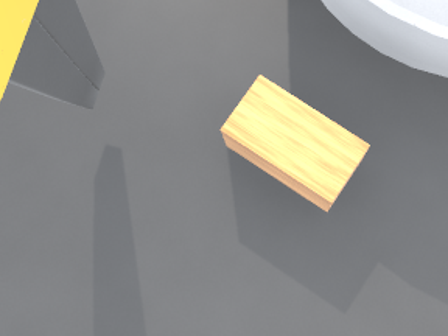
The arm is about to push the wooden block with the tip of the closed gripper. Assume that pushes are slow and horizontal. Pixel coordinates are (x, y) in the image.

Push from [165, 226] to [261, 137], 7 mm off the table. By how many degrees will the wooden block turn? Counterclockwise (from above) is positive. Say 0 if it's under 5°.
-35
